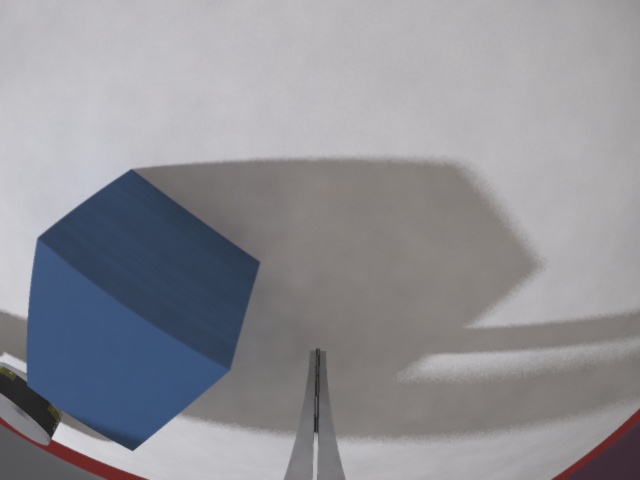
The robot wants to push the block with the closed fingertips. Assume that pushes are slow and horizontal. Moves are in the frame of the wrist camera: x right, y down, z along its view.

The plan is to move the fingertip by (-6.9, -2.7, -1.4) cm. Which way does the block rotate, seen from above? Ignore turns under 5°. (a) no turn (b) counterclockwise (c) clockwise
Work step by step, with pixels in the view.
The push goes from (317, 360) to (147, 300).
In the view, it goes mostly left.
The center of mass is at (121, 335). Projected to the push's height, it's at (134, 313).
The push's line passes above the center of mass.
Pushing left, above the center of mass, turns it counterclockwise.
Answer: b

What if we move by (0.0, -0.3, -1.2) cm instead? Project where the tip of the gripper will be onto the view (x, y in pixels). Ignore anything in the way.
(317, 364)
